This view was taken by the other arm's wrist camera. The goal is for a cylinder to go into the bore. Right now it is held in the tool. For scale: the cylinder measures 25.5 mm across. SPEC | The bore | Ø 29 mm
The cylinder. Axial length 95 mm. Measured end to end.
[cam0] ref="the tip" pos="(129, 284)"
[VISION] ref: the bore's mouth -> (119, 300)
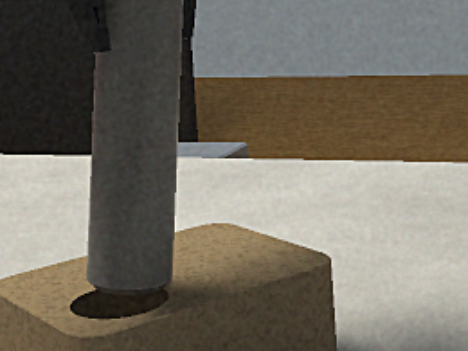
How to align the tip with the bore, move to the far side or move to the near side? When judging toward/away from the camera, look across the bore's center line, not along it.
near side
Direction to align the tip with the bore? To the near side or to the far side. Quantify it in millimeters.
near side, 2.4 mm
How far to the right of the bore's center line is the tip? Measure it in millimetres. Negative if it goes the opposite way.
3.2
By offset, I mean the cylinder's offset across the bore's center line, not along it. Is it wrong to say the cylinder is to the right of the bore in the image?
No
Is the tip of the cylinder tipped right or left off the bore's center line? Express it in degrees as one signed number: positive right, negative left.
-6
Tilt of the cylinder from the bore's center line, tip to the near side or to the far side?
near side
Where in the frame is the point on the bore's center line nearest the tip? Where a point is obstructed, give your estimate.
(118, 288)
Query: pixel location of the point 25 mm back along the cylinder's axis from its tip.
(132, 199)
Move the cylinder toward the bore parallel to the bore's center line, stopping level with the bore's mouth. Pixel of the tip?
(130, 296)
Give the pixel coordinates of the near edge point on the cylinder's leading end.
(130, 294)
